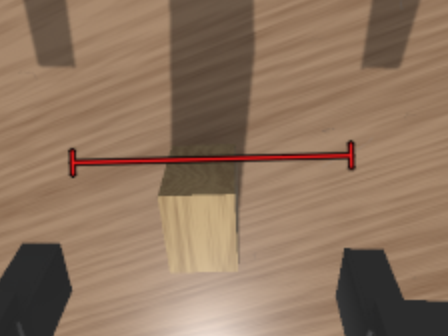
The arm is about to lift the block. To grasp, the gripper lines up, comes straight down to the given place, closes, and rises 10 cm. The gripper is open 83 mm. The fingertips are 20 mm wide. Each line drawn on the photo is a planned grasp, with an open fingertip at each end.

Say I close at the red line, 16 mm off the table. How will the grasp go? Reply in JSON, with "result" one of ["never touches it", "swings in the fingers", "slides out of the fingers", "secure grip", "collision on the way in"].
{"result": "secure grip"}
